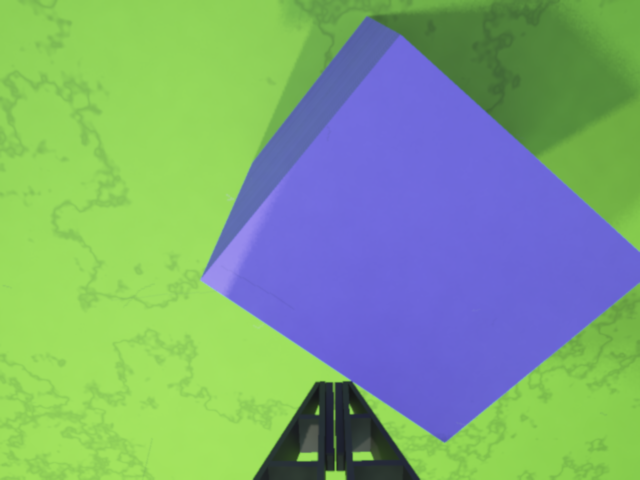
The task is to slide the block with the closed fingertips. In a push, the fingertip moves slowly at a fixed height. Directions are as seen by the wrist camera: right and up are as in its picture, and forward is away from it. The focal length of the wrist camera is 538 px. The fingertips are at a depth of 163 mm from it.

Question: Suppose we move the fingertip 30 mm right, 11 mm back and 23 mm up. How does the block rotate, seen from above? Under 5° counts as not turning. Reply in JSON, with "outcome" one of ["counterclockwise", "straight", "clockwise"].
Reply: {"outcome": "counterclockwise"}
